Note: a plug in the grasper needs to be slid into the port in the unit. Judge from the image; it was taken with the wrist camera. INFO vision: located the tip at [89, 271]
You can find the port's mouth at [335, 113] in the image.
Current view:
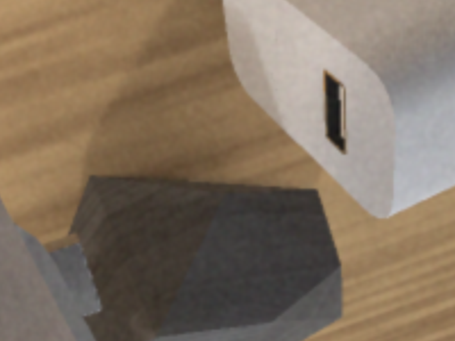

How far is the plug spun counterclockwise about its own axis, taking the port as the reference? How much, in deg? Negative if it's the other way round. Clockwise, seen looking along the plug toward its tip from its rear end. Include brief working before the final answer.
Across its tip, its midline runs from [78, 237] to [101, 304]
Matched to the port, that would run from [80, 245] to [98, 296]
So it's rolled about 23° counterclockwise
Answer: +23
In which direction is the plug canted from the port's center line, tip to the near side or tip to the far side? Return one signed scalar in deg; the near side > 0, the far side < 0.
+8
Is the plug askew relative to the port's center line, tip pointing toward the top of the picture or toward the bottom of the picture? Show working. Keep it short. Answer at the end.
Tip at [89, 271]
10 mm back along its center line: [28, 292]
If it were straight, that would be at [31, 299]
The difference has a component of 8.0 px toward the top of the picture
At about 6.41 px/mm, that's 8.0 / 6.41 = 1.2 mm
Its rear end leans asin(1.2 / 10) = 7° that way, so its tip points toward the bottom of the picture
Answer: down
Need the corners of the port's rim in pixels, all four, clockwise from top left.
[324, 71], [343, 87], [344, 152], [327, 136]
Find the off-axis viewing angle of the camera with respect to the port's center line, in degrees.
67°
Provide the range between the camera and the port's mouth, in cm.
14.6 cm
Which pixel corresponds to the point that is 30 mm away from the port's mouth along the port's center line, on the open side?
[152, 201]
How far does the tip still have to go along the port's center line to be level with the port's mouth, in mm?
43.2 mm
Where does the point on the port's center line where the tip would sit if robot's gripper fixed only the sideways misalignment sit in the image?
[74, 239]
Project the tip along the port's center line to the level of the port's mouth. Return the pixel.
[350, 146]
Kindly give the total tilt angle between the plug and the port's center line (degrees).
11°
